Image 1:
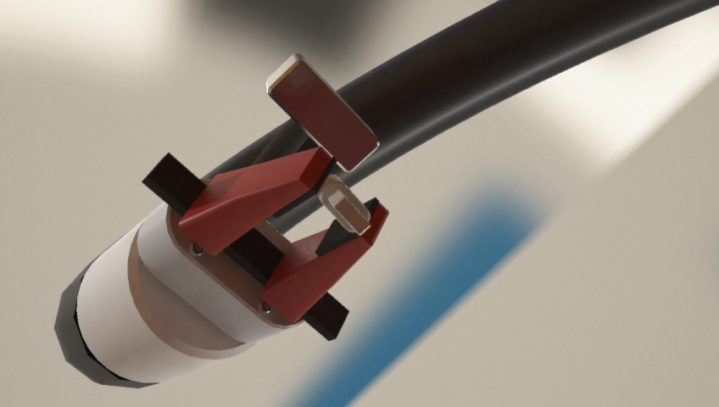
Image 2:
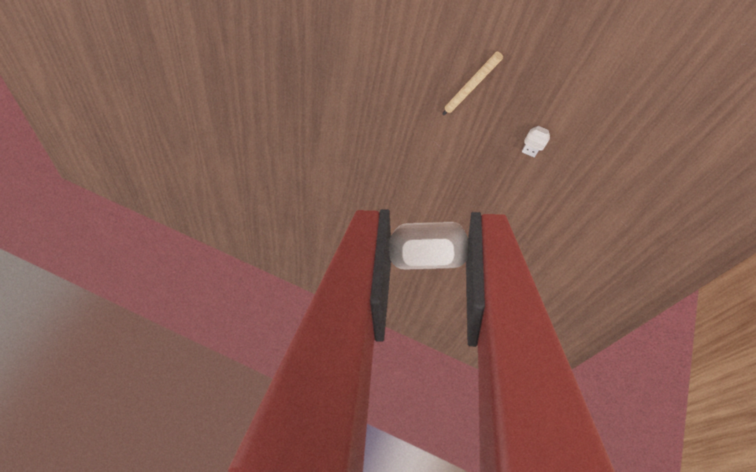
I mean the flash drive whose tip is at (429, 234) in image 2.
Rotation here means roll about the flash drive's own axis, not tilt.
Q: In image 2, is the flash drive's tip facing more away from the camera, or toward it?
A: Away

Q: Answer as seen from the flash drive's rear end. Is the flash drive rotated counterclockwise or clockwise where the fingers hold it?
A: Counterclockwise

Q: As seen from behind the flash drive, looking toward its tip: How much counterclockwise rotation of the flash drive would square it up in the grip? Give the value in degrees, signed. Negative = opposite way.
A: -4
